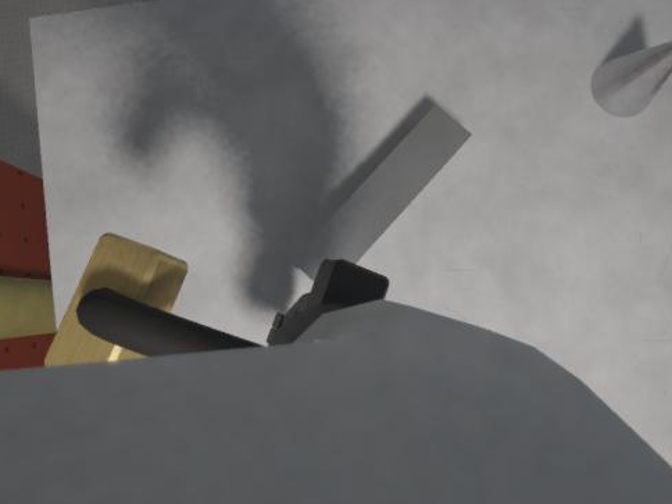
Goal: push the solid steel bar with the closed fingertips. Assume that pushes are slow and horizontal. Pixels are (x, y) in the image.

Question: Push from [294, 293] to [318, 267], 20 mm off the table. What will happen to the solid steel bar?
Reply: It slides along with almost no turn.
